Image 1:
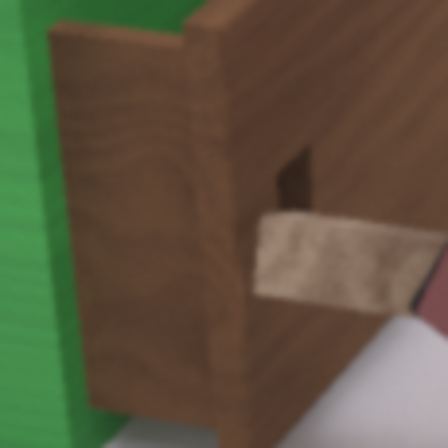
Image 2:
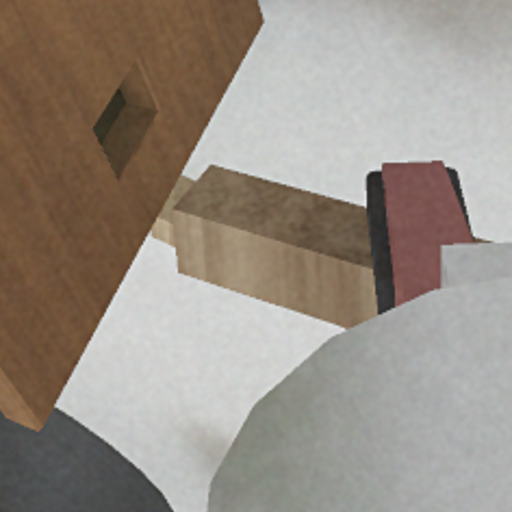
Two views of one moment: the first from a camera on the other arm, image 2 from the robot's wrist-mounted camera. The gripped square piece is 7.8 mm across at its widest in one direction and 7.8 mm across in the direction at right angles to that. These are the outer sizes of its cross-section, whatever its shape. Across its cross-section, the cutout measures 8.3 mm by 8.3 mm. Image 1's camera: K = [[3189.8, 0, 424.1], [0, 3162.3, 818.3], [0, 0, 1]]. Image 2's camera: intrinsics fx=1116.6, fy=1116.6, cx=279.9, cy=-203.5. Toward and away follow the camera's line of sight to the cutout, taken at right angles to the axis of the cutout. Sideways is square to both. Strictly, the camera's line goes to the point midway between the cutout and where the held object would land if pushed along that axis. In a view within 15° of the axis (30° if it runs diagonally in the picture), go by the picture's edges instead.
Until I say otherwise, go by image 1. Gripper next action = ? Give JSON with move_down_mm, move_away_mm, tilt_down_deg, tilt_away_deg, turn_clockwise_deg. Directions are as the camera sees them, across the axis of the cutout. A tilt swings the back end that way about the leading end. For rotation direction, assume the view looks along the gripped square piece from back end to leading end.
{"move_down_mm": -5.9, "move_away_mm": 12.8, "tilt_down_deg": 0, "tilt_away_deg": 0, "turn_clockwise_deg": -21}
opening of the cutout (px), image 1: [296, 196]
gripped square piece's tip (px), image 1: [273, 252]
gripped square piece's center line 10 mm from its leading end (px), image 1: [364, 265]
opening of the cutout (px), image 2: [128, 119]
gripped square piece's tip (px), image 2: [194, 217]
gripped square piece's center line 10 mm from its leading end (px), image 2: [281, 243]
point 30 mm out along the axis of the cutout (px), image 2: [419, 196]
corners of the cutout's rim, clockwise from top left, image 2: [137, 59], [159, 111], [119, 180], [94, 128]
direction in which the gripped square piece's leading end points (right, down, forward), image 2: [-0.89, -0.10, 0.44]
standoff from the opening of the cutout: 0.0038 m
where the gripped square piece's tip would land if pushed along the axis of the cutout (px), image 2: [163, 208]
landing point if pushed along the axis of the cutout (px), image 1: [238, 246]
